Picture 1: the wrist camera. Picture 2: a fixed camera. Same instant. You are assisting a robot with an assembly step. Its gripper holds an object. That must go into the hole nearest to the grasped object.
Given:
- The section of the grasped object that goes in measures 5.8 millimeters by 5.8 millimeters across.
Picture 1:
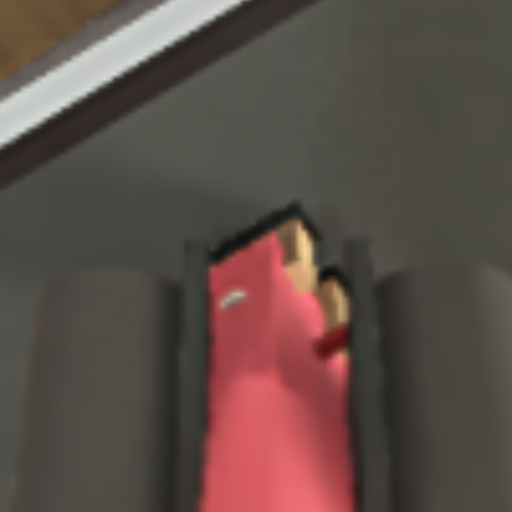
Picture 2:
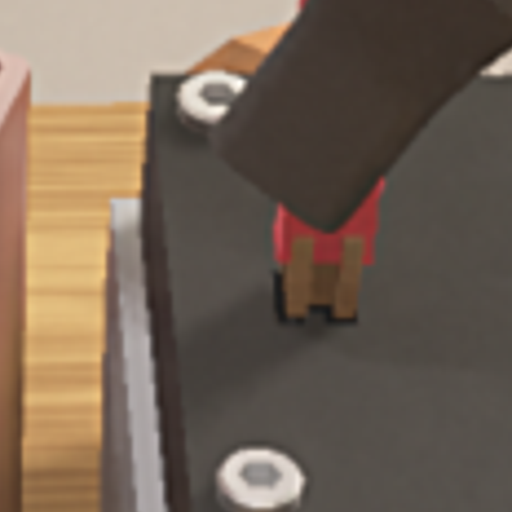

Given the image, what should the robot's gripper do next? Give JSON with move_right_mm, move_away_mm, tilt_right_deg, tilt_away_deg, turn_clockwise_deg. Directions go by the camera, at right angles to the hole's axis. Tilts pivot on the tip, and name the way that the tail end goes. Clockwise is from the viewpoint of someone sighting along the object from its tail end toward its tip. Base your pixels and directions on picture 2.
{"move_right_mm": -0.3, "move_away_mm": -0.1, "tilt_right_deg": 0, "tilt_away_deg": 0, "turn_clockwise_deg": 0}
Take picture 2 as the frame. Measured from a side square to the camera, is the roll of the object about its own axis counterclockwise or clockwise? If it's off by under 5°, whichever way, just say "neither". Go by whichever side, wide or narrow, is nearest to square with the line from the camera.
Counterclockwise
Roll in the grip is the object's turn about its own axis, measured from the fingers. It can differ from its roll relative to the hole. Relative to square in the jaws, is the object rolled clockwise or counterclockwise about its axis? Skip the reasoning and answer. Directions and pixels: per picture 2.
Counterclockwise
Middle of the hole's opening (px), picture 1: (274, 280)
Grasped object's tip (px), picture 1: (277, 285)
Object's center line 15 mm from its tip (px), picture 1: (279, 380)
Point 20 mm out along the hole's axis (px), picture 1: (277, 412)
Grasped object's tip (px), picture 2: (317, 294)
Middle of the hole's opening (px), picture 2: (314, 296)
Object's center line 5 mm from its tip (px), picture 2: (322, 249)
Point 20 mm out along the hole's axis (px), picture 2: (334, 111)
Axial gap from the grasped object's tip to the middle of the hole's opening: 0 mm
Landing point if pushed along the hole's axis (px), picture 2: (317, 296)
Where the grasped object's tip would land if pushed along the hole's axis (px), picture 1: (277, 284)
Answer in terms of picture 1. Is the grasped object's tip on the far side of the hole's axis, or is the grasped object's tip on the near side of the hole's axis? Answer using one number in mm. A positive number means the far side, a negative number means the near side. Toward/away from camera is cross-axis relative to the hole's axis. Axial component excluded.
0
